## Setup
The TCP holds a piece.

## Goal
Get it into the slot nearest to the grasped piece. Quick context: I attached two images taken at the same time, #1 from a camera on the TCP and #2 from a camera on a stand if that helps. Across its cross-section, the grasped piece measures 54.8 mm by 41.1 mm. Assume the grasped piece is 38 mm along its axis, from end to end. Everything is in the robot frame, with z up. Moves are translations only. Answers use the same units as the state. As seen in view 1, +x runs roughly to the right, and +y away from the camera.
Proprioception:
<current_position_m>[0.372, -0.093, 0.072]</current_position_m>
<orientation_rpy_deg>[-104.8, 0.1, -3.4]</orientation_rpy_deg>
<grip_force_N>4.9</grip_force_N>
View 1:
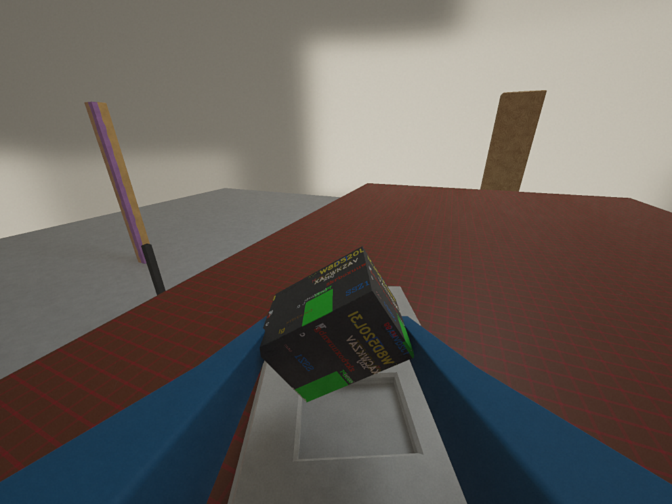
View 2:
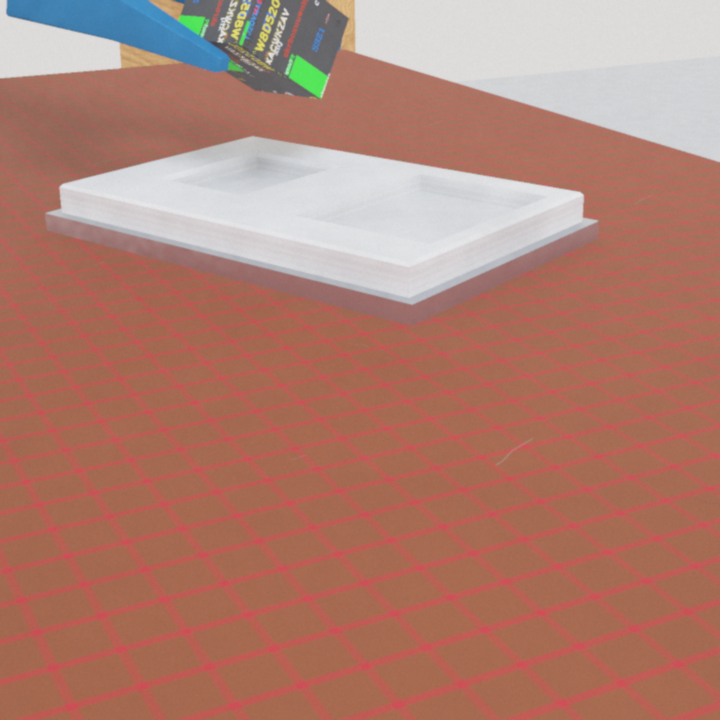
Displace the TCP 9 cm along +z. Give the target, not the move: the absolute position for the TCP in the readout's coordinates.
[0.372, -0.093, 0.162]
